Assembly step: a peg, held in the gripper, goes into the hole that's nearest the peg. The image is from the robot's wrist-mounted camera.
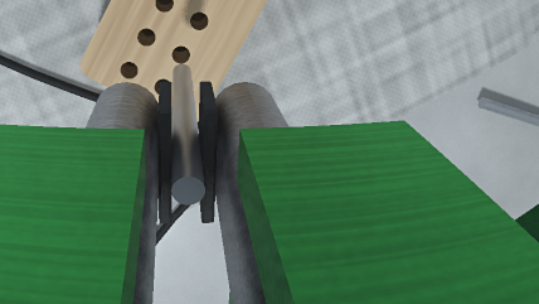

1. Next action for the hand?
It's lined up and straight, so guide it straight in.
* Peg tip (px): (181, 72)
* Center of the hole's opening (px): (181, 54)
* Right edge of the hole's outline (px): (190, 54)
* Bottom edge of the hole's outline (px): (180, 63)
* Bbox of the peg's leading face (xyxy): [172, 63, 191, 81]
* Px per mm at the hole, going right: 3.1

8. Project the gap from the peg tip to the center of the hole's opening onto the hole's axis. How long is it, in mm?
Hard to tell when looking along the axis: roughly 12 to 29 mm. A look from the side would help.
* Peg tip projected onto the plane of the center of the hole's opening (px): (181, 55)
